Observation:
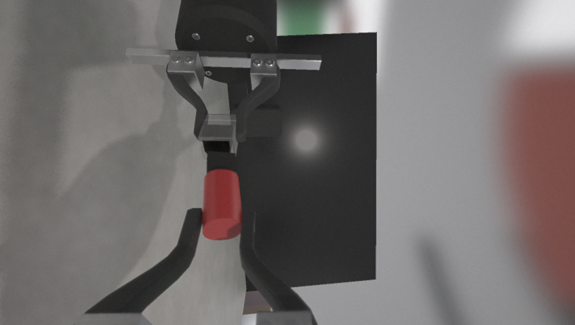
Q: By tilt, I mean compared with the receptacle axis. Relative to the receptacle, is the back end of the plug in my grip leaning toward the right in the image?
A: Yes
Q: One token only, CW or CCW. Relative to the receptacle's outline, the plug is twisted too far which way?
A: CW
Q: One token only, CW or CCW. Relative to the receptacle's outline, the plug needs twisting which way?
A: CCW
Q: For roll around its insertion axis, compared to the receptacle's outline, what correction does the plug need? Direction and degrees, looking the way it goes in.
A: Counterclockwise 13°
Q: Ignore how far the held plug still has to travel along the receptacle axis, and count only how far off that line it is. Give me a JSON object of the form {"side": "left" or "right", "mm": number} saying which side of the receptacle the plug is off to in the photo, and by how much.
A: {"side": "right", "mm": 3.0}
